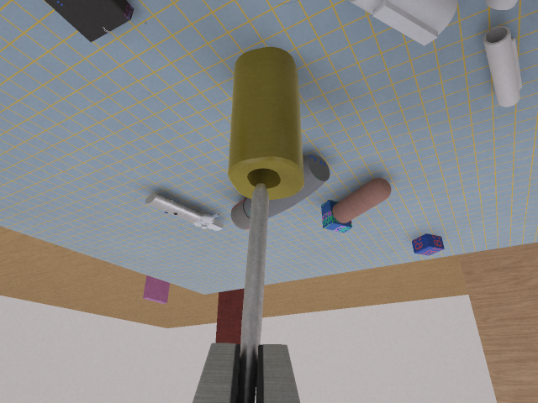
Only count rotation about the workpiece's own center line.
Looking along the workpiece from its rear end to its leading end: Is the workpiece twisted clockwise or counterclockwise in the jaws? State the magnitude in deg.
11 degrees counterclockwise
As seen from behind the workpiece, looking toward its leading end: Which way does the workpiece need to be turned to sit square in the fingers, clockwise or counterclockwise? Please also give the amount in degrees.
11 degrees clockwise
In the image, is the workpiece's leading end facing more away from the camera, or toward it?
away
